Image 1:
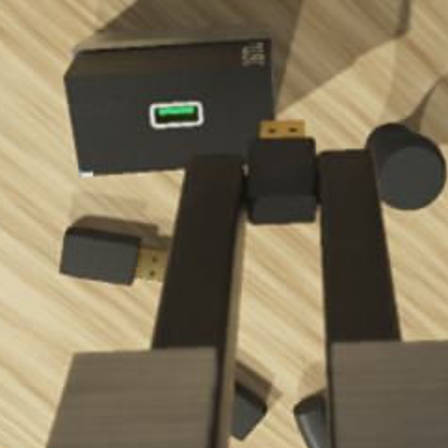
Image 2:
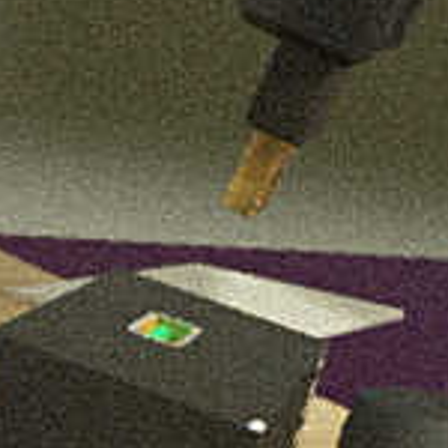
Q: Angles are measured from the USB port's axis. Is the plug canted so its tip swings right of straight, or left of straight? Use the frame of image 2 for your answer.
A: Left
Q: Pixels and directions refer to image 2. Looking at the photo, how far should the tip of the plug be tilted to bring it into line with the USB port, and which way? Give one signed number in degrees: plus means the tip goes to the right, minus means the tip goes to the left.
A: 7.9°
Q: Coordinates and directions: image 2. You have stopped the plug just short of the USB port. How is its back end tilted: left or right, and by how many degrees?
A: Right, 7.9°
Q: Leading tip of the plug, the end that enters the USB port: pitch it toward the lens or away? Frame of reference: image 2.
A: Toward the lens
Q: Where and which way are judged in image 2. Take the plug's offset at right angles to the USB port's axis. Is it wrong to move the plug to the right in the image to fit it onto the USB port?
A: Yes
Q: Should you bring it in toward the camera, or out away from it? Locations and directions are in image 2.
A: In toward the camera
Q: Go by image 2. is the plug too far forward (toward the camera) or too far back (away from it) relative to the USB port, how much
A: too far back, 29.2 mm
